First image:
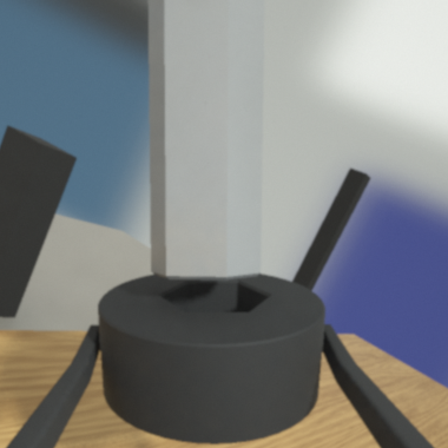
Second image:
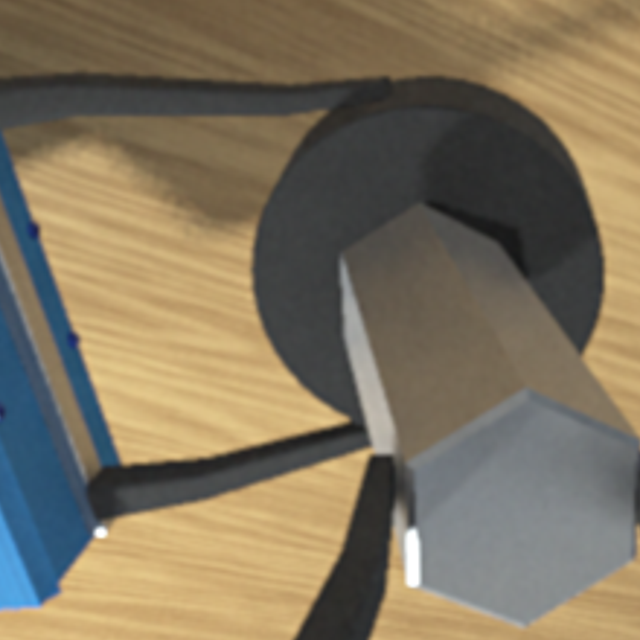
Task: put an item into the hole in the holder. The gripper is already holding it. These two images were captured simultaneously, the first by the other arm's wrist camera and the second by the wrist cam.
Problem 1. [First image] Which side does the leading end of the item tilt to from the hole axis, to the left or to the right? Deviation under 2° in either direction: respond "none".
none

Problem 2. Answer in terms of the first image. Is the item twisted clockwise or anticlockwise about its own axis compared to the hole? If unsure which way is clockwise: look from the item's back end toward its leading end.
clockwise

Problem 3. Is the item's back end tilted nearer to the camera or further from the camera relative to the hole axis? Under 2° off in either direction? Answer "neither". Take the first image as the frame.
further

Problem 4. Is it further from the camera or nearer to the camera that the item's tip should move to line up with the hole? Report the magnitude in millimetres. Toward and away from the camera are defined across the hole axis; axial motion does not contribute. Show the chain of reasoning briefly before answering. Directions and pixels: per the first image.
The first image: leading end at (204, 275), hole at (215, 294)
The second image: leading end at (420, 289), hole at (449, 286)
Let g be the gap along the axis, d the offset away from the first image's camera, and s the offset to the right in the first image
s ≈ -4.0 mm
In the first image it looks 7.2 mm out along the axis: 0.95 g + 0.32 d = 7.2
In the second image it looks -6.7 mm across the axis (right is positive): 0.98 d + 0.21 s = -6.7
Solving: g = 9.6 mm, d = -6.0 mm
Answer: 6.0 mm further
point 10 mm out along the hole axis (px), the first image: (215, 269)
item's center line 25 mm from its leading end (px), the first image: (204, 207)
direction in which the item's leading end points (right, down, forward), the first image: [0.00, 0.99, 0.11]
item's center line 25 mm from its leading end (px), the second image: (438, 327)
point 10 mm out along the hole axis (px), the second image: (448, 302)
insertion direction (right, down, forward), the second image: [-0.01, -0.42, 0.91]
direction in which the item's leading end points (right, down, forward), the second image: [-0.20, -0.38, 0.90]
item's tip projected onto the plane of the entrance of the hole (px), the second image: (422, 274)
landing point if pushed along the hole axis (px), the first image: (204, 299)

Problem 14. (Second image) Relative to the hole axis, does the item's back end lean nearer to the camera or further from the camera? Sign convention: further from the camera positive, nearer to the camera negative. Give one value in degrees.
-3

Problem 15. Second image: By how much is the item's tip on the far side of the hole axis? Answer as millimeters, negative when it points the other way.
-2.5

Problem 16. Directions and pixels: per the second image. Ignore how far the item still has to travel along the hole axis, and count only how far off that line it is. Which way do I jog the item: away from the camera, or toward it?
away
